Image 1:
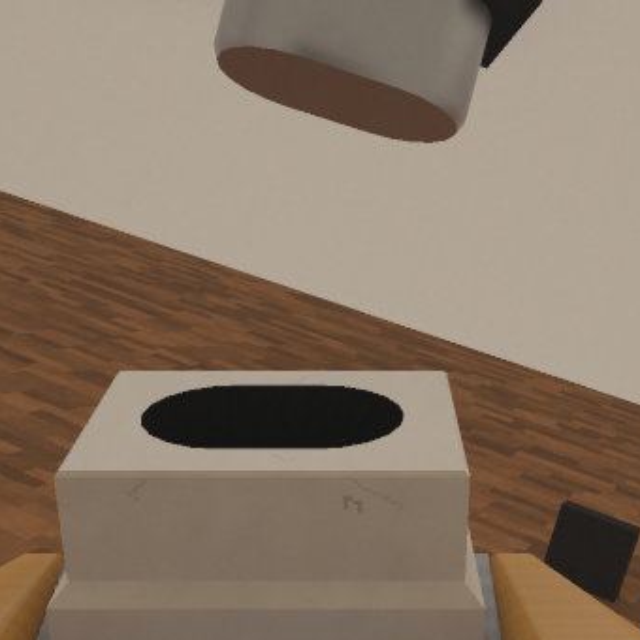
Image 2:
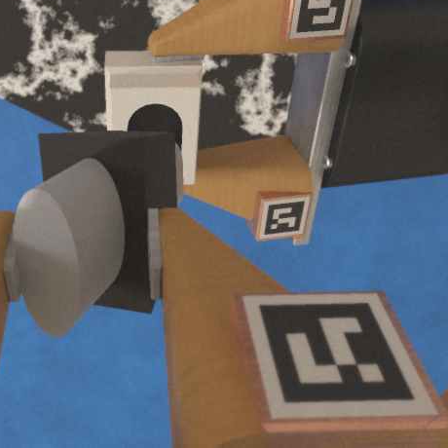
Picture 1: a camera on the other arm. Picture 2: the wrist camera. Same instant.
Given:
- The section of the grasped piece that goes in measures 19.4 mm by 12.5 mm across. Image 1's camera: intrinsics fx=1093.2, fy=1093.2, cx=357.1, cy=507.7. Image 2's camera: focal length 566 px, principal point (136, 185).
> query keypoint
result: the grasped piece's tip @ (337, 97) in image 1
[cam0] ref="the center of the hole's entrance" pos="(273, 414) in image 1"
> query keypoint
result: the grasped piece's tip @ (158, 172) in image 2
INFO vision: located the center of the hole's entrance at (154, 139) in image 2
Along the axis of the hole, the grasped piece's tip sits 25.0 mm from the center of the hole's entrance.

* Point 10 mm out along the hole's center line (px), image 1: (268, 297)
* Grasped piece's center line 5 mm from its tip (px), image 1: (355, 31)
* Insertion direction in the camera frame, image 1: [0.00, 0.90, 0.43]
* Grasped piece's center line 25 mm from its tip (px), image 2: (115, 208)
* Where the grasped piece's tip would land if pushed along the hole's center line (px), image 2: (153, 121)
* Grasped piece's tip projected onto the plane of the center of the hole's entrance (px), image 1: (340, 413)
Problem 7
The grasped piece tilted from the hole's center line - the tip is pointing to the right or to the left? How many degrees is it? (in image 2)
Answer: 21° right
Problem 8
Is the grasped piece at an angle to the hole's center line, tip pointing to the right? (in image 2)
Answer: Yes
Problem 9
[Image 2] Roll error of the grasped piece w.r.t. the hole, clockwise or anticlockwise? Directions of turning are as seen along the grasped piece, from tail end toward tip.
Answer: Anticlockwise
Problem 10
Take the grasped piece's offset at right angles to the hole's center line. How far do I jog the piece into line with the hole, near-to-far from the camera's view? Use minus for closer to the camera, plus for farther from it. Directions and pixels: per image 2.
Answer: +5.6 mm
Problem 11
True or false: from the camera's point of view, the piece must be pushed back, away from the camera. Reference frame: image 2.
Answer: True
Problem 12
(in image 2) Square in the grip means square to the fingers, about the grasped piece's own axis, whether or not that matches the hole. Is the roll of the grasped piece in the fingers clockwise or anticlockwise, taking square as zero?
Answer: Anticlockwise
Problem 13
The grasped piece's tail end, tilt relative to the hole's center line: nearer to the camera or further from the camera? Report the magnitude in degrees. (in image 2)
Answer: 18° nearer
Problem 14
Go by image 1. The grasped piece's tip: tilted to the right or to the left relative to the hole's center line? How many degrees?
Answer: 16° left
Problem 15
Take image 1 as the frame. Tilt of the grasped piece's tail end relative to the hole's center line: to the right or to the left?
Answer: Right
